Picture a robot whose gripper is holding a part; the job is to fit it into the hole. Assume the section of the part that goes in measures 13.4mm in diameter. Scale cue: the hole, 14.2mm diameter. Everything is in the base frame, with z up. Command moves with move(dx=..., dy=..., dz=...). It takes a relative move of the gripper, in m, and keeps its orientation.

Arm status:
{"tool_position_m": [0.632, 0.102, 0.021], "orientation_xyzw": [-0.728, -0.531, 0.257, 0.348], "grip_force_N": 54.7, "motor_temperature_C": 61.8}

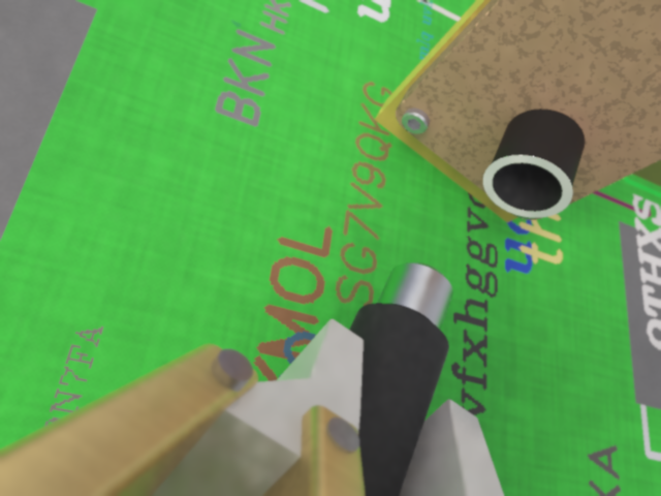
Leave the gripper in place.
move(dx=0.000, dy=0.000, dz=0.000)
